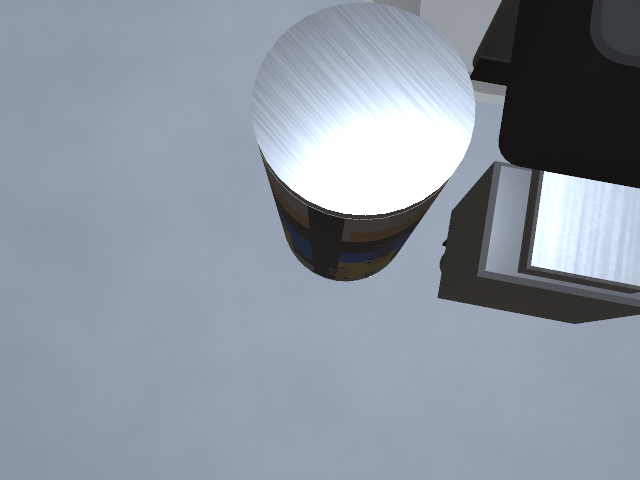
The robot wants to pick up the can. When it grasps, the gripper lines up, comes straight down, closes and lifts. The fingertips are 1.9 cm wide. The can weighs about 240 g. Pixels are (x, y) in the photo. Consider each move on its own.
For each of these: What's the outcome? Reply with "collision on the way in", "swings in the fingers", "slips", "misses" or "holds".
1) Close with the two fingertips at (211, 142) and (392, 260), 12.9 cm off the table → slips
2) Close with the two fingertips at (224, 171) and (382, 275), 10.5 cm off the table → slips
